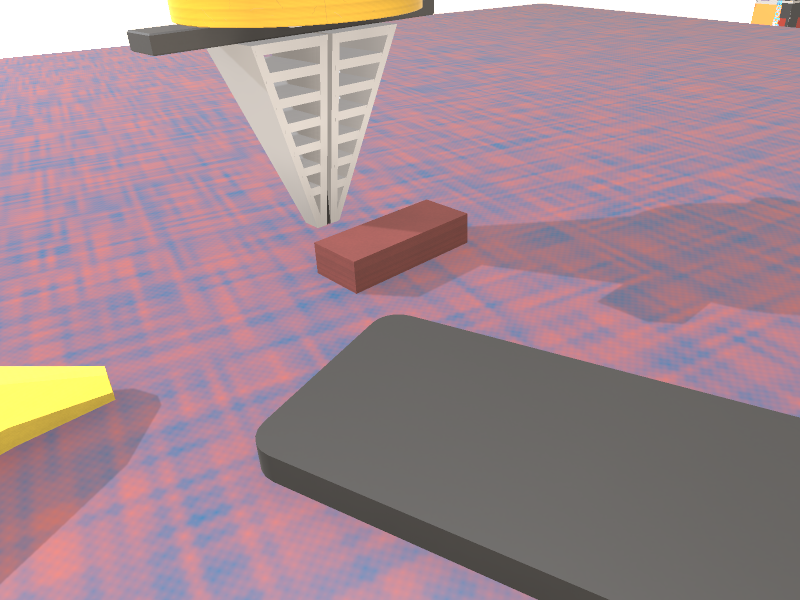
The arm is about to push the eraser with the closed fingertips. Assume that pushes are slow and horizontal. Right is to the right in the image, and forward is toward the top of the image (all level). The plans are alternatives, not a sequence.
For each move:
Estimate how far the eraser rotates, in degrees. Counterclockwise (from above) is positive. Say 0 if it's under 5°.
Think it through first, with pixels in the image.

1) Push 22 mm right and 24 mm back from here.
Center of mass: (394, 242)
Path: (322, 221) to (374, 244)
Looking along the push, its line passes 9 mm right of the center of mass.
Pushing on the right turns it counterclockwise.
Answer: 17

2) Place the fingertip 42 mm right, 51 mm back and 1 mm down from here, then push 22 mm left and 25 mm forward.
Center of mass: (394, 242)
Path: (433, 279) to (370, 248)
Looking along the push, its line passes 11 mm left of the center of mass.
Pushing on the left turns it clockwise.
Answer: -25
